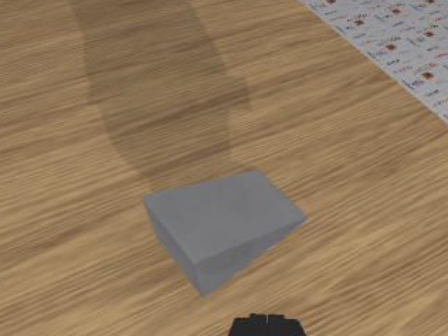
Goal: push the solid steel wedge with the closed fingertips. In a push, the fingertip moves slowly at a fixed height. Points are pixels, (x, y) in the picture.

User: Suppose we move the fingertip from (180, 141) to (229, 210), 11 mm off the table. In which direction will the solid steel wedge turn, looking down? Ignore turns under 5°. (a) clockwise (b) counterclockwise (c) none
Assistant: a

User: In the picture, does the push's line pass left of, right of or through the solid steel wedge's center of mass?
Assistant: Right of it

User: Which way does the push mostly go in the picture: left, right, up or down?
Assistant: down
